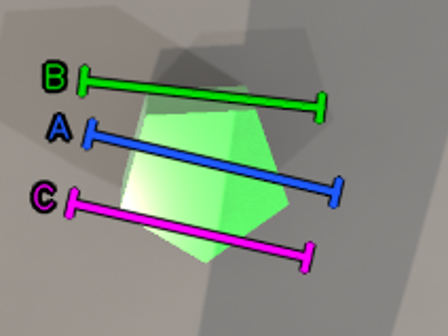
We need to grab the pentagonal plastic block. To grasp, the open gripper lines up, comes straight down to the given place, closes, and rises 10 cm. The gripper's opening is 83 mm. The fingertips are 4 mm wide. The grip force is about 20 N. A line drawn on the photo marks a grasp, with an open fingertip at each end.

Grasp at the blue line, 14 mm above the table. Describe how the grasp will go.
It's held firmly, and lifts cleanly.
